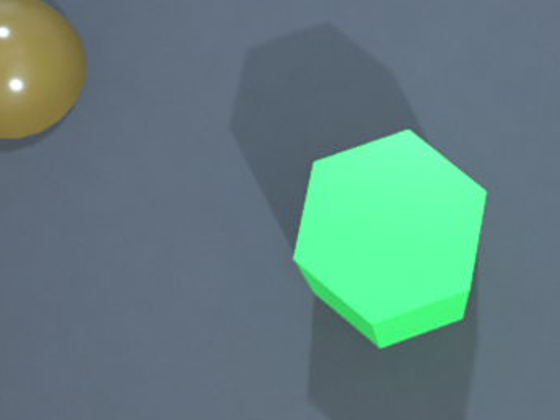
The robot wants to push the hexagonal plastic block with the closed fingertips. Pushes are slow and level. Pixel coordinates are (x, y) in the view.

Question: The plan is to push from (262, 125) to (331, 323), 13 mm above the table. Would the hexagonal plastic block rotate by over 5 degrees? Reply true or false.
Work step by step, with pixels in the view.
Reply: In the view, it goes mostly down.
The center of mass is at (393, 246). Projected to the push's height, it's at (394, 253).
The push's line passes left of the center of mass.
Pushing down, left of the center of mass, turns it counterclockwise.
Answer: true
